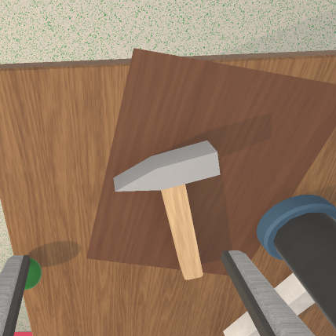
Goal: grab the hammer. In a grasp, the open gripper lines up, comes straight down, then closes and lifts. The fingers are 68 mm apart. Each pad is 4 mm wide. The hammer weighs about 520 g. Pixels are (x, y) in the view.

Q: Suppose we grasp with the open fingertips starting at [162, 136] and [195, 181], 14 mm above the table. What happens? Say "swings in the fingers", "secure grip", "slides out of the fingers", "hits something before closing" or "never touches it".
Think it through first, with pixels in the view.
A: Way in: clear.
The fingers overlap it by 13 mm from their tips.
Width at the pads: 29 mm
Once gripped, the pads press on it about 15° from head-on.
Weight: about 520 g
Center of mass: [173, 174], 15 mm horizontally from the middle of where it's gripped
The pads can hold that.
Answer: secure grip
